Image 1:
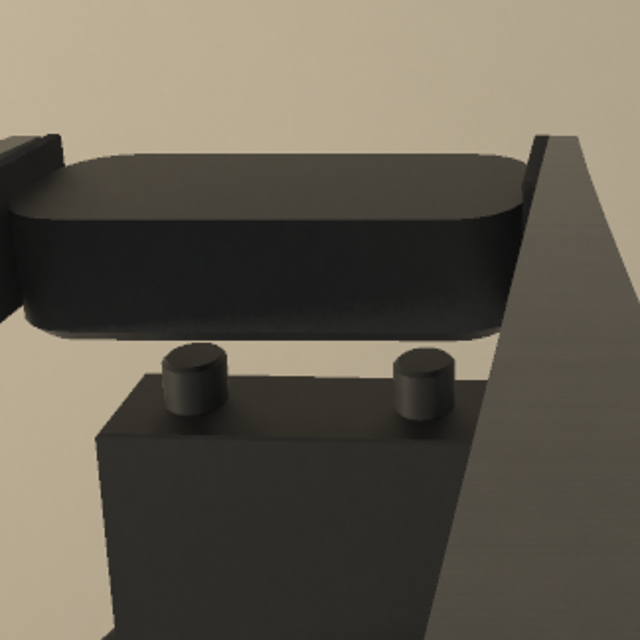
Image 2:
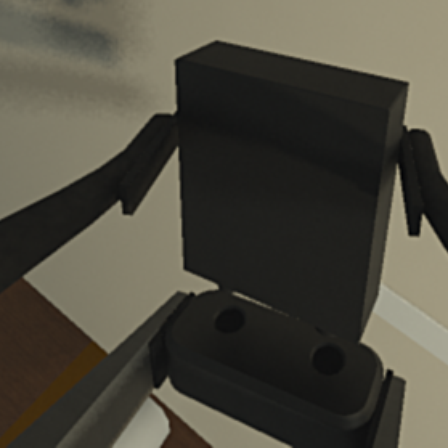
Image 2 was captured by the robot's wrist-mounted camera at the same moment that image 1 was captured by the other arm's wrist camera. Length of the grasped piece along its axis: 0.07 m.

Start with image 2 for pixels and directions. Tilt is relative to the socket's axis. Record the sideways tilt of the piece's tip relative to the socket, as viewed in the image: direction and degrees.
Left, 2°

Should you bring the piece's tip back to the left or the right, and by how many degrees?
The right, 2°

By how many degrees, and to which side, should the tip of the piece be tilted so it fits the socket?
2° to the right

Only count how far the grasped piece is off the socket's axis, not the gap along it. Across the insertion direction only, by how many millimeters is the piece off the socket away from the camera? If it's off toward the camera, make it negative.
+2.3 mm

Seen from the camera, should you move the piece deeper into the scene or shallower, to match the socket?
Shallower

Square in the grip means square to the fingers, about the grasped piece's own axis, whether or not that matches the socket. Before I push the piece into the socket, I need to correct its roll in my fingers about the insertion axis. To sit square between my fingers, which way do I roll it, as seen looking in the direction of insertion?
Counterclockwise

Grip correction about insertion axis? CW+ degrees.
-19°
